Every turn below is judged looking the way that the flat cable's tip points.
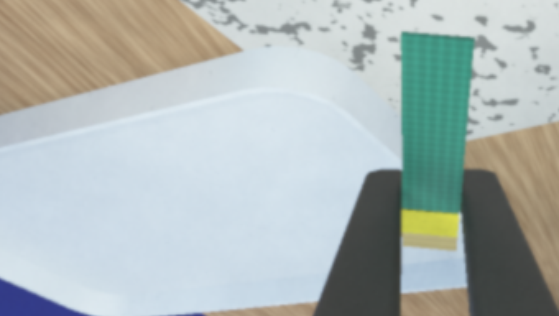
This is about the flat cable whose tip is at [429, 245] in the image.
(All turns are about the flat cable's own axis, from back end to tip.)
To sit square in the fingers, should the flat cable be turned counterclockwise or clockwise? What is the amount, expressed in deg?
counterclockwise, 6 degrees

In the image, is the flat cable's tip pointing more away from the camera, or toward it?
away
